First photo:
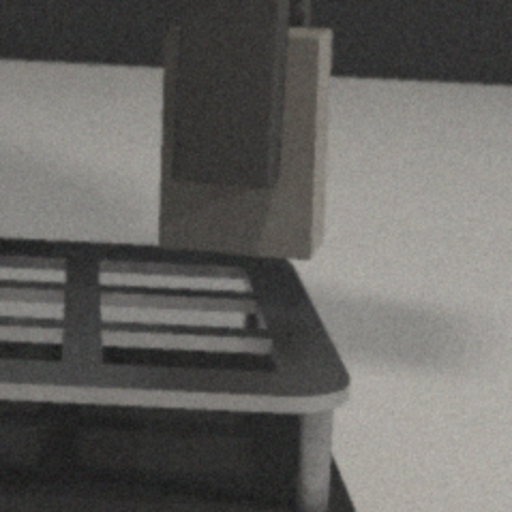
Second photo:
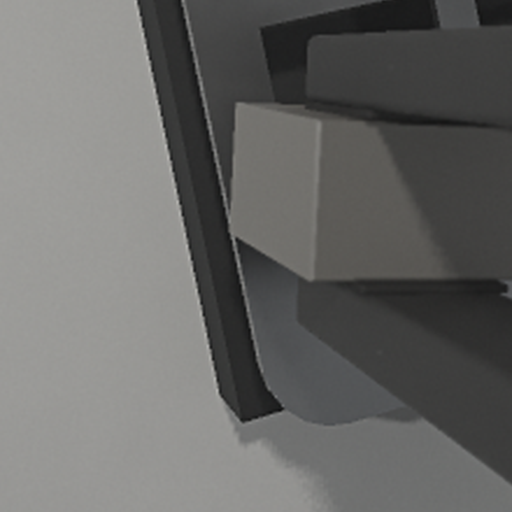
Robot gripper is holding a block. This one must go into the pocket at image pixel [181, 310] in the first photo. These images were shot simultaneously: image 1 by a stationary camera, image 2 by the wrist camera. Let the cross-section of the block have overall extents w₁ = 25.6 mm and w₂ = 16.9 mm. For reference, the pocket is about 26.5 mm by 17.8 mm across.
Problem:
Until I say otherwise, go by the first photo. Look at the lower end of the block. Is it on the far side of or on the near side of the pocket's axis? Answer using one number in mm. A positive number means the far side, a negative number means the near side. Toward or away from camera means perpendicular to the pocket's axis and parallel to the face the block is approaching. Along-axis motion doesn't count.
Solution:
12.1
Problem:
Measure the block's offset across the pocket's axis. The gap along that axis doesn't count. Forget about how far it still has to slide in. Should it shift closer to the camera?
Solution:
Yes
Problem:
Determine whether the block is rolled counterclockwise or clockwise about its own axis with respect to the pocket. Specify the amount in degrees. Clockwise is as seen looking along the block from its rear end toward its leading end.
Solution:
clockwise, 15°
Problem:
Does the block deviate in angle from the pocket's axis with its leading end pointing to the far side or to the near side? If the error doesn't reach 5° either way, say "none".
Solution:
none
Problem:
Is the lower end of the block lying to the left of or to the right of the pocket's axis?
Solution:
right
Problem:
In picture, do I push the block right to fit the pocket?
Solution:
No
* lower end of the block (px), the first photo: (242, 245)
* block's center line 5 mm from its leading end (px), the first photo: (243, 216)
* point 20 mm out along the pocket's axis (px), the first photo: (188, 190)
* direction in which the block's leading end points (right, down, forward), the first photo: [-0.03, 1.00, 0.08]
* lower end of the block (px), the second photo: (324, 168)
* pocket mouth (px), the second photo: (360, 68)
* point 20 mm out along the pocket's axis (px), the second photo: (406, 70)
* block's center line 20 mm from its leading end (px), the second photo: (374, 184)
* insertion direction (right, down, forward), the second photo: [-0.27, 0.07, 0.96]
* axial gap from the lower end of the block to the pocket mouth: 8.9 mm
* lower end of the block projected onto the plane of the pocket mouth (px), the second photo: (307, 163)
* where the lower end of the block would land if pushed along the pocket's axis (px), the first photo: (239, 296)
